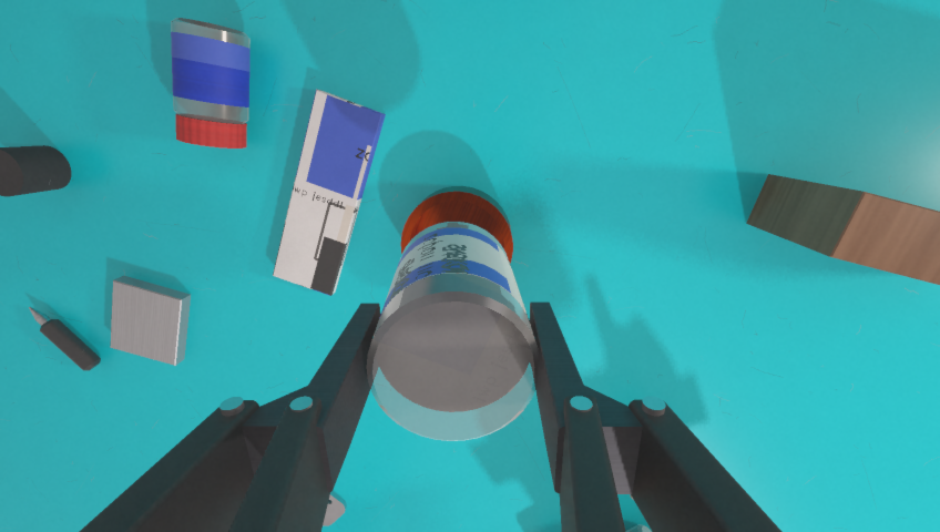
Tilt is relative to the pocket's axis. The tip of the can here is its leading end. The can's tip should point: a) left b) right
b
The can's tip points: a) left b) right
a
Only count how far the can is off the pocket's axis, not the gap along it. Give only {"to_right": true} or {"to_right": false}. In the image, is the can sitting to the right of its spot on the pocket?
{"to_right": true}
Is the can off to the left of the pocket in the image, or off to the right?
It's off to the right.
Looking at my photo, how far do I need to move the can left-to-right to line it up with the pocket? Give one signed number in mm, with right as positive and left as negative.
-2.5 mm
